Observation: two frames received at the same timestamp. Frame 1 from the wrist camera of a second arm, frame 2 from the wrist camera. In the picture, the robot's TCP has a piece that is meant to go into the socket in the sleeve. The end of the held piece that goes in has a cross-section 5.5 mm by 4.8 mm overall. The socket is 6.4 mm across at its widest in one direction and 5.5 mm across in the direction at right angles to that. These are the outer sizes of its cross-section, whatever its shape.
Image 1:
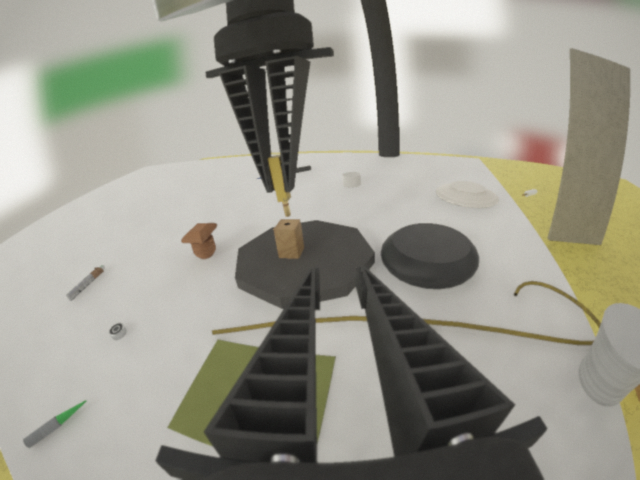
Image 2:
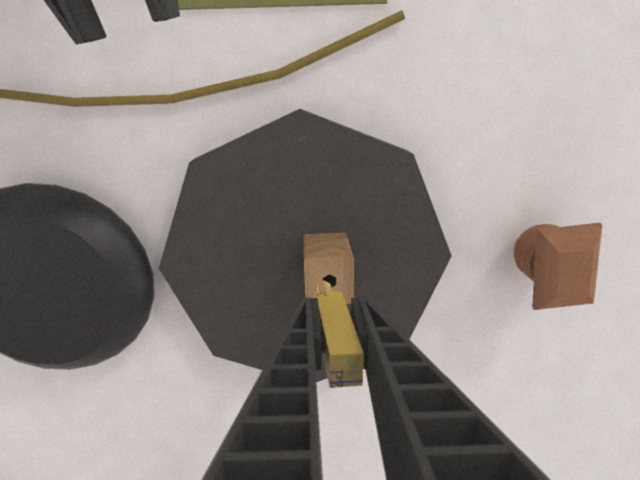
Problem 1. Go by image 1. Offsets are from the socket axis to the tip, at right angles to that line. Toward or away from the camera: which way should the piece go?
Away from the camera

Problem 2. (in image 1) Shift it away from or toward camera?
Away

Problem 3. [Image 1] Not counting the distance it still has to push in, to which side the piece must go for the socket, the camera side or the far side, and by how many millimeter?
To the far side, 2.7 mm.

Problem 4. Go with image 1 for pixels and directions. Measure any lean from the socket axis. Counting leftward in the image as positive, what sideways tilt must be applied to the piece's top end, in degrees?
-4°

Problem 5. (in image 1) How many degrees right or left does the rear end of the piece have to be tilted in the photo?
4° right.

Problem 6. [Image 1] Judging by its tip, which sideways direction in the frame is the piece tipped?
Right

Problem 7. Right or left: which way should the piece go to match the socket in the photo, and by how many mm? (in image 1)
Left, 1.9 mm
